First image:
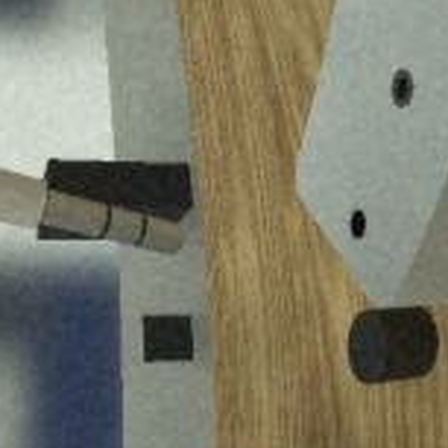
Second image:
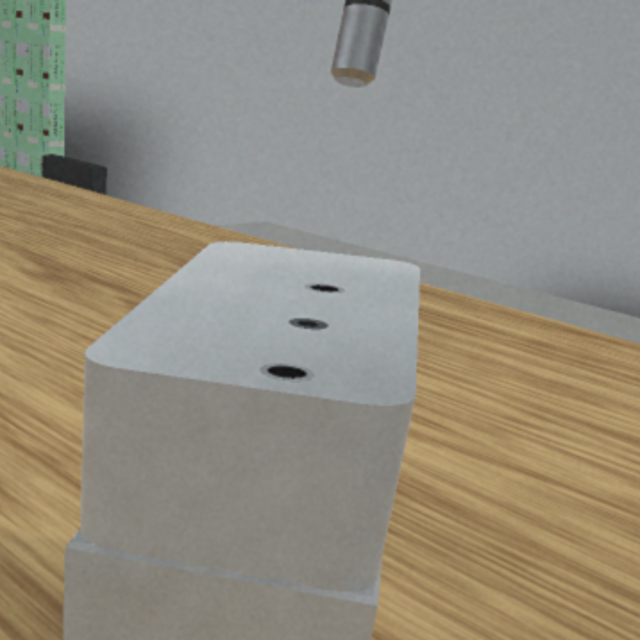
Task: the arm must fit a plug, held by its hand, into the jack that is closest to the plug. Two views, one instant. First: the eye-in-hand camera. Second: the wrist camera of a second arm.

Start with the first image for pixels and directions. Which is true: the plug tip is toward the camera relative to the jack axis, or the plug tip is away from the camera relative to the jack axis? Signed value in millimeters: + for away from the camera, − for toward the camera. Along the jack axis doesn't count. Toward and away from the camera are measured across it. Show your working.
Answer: The first image: tip at [178, 240], jack at [358, 224]
The second image: tip at [351, 82], jack at [287, 372]
Let g be the gap along the axis, d the offset away from the first image's camera, and s the offset downward in the first image
s ≈ 3.4 mm
In the first image it looks 35.2 mm out along the axis: 0.83 g + 0.55 d - 0.01 s = 35.2
In the second image it looks 3.4 mm across the axis (right is positive): -0.87 d + 0.5 s = 3.4
Solving: g = 43.7 mm, d = -2.0 mm
Final answer: -2.0
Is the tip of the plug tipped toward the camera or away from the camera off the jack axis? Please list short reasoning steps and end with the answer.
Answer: If it were straight, the plug would be seen about 72° from end-on
It's seen about 61° from end-on
Its rear end leans 72 - 61 = 11° toward the camera, so its tip points away from the camera
Final answer: away
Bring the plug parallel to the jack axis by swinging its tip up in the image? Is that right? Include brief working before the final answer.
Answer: Tip at [178, 240]
30 mm back along its center line: [37, 204]
If it were straight, that would be at [26, 237]
The difference has a component of 33.0 px up in the image
At about 5.38 px/mm, that's 33.0 / 5.38 = 6.1 mm
Its rear end leans asin(6.1 / 30) = 12° that way, so its tip points down in the image
Final answer: yes
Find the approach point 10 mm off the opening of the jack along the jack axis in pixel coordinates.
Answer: [320, 224]
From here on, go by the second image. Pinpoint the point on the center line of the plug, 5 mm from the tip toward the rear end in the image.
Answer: [359, 44]
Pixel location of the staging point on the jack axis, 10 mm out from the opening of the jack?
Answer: [295, 312]
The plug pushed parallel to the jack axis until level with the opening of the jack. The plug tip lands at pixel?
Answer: [307, 378]
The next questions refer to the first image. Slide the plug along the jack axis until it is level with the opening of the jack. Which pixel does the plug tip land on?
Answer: [362, 239]
